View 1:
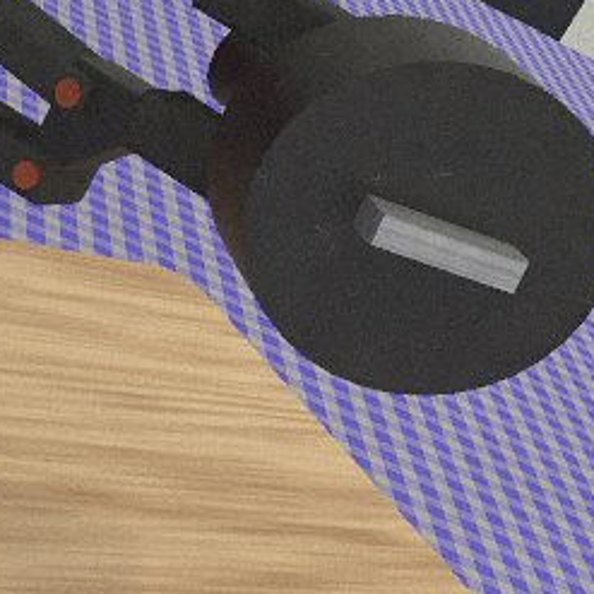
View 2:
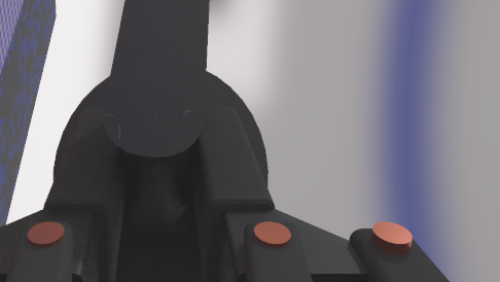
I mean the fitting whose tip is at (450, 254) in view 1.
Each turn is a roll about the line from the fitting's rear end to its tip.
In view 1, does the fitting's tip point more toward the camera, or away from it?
toward

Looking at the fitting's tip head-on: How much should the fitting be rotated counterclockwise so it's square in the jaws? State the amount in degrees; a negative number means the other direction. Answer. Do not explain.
-6

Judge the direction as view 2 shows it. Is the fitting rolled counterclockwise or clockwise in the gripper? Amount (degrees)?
clockwise, 6 deg
